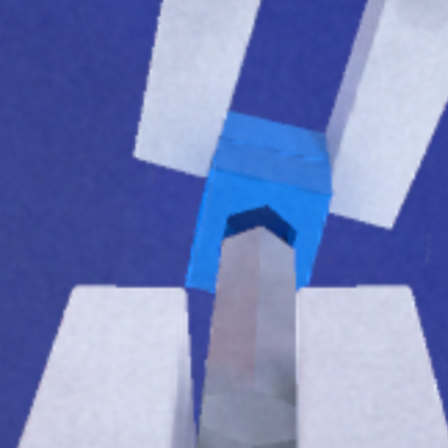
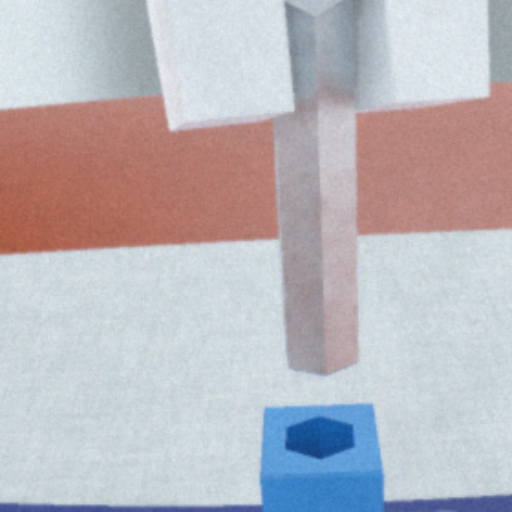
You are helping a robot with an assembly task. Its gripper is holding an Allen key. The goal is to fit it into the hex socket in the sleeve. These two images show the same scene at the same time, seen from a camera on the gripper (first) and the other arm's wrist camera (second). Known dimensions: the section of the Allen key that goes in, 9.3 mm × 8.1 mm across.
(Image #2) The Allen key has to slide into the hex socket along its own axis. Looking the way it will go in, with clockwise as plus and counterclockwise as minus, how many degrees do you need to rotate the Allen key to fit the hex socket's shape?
+5°
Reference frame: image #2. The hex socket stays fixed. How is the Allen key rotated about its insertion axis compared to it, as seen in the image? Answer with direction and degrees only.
counterclockwise 5 degrees
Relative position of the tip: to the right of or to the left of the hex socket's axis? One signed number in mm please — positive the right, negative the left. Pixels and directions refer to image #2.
1
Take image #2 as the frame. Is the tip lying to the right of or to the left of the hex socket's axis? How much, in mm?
right, 1 mm
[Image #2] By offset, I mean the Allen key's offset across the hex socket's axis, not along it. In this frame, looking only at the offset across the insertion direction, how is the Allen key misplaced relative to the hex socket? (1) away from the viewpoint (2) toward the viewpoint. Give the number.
2
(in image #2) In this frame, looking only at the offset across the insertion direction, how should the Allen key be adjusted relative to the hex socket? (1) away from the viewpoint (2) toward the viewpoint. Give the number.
1
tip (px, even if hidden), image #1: [255, 262]
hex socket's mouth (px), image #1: [258, 241]
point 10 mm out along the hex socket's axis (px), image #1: [256, 273]
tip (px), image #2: [321, 359]
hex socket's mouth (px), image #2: [320, 436]
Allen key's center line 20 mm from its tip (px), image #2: [315, 194]
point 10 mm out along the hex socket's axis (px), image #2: [317, 367]
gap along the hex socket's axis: 12 mm
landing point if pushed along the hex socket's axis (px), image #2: [324, 446]
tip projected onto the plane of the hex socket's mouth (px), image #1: [258, 224]
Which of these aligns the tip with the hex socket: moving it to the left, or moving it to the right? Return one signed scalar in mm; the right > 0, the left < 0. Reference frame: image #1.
0
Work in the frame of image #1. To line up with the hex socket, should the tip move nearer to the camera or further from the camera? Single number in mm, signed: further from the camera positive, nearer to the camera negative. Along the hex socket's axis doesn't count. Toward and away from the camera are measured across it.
2
